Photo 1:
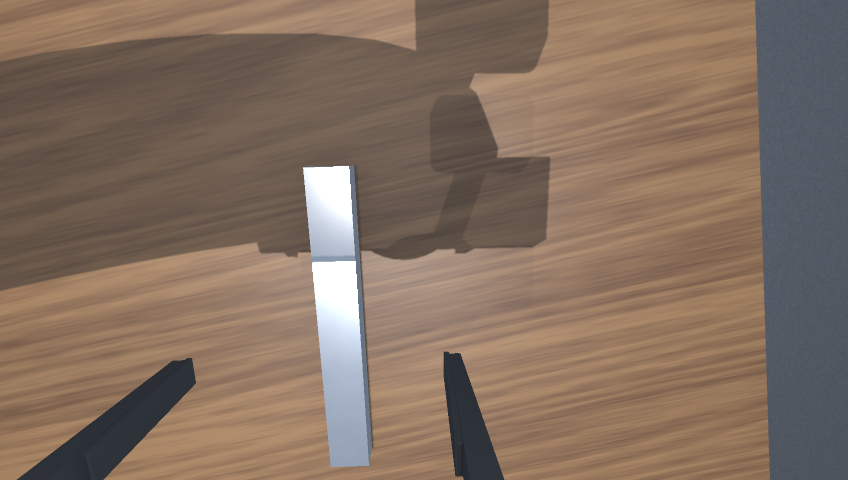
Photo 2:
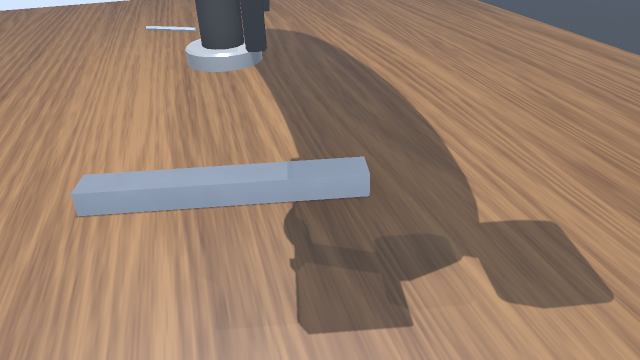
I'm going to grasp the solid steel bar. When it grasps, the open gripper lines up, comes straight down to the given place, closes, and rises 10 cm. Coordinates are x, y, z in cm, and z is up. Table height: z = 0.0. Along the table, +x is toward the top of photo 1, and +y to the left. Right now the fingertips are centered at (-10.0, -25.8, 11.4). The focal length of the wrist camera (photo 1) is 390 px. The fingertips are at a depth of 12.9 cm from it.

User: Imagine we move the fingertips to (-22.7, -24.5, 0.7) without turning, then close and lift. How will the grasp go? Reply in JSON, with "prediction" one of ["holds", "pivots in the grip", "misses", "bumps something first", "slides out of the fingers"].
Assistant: {"prediction": "pivots in the grip"}

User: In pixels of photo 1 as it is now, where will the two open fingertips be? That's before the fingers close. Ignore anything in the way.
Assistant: (289, 455) and (412, 451)

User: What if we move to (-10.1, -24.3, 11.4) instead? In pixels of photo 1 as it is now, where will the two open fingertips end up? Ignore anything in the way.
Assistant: (149, 372) and (399, 365)

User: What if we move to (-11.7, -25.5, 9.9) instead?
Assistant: (215, 389) and (434, 383)
